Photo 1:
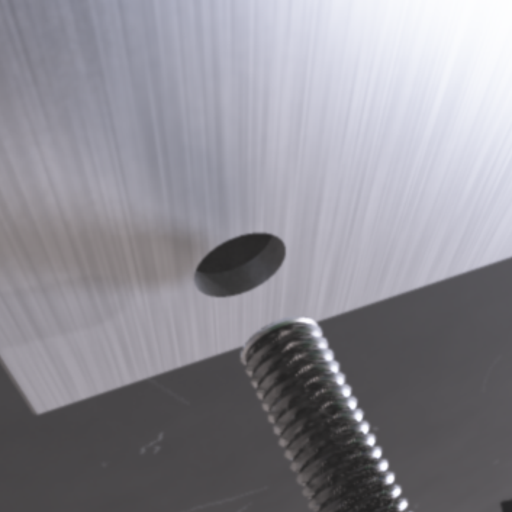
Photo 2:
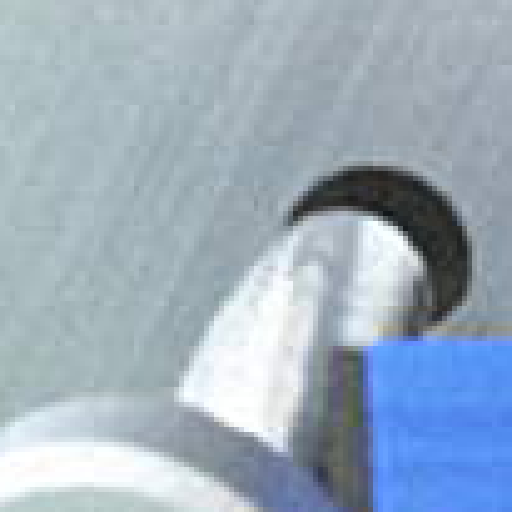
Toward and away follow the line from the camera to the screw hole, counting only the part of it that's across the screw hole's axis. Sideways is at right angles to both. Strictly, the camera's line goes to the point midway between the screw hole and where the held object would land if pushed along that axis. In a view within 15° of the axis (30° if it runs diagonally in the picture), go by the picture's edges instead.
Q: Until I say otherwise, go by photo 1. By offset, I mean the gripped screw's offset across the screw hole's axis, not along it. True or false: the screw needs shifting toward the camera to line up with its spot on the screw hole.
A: True
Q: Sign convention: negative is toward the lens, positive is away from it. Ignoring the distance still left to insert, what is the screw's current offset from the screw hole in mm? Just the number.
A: 1
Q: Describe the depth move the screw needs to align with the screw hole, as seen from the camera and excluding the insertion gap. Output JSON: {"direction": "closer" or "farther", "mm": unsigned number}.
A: {"direction": "closer", "mm": 1}
